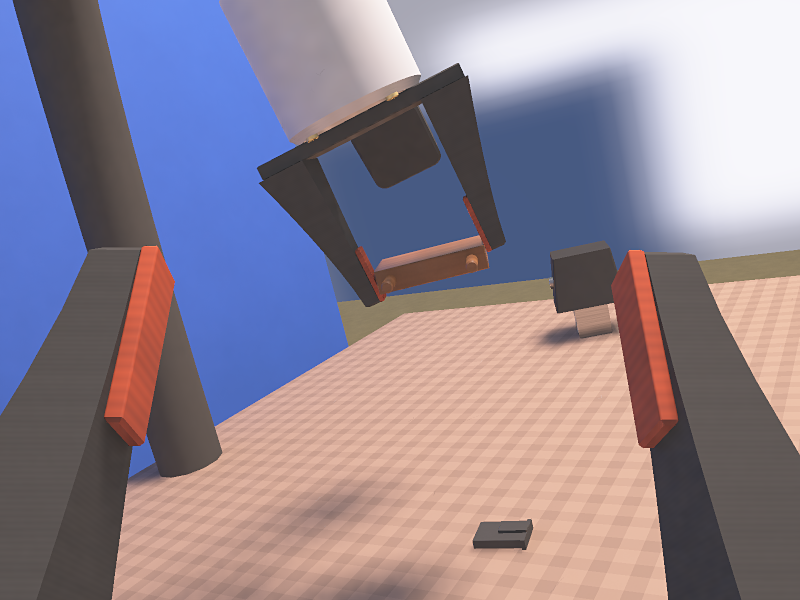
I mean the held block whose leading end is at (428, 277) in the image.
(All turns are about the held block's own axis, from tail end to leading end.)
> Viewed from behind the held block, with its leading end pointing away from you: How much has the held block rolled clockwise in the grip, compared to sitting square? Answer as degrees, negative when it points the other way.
-11

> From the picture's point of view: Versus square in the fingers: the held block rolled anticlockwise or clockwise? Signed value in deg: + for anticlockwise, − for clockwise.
-11

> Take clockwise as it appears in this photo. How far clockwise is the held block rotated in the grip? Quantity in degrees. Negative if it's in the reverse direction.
11

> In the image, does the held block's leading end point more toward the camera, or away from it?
Toward
